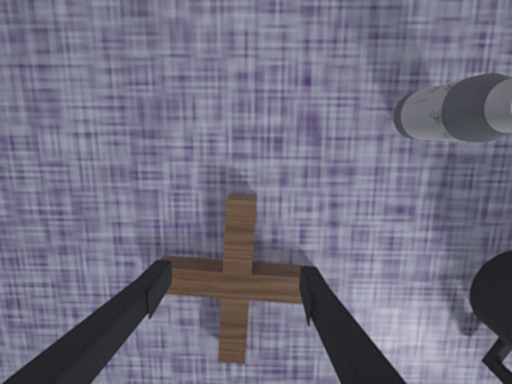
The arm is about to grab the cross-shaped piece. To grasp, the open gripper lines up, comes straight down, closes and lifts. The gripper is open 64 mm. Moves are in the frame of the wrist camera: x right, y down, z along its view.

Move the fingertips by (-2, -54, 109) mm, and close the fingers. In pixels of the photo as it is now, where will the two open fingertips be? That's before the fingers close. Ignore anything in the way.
(204, 175) and (278, 178)

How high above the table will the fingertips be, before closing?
13 mm

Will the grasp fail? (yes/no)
yes
